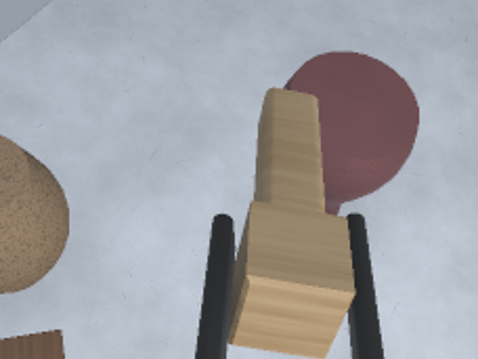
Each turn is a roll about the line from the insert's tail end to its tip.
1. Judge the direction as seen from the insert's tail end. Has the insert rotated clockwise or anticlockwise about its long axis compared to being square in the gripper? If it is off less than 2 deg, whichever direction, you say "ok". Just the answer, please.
Clockwise

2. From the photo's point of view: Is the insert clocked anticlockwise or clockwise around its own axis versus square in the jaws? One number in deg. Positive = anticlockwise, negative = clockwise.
-13.6
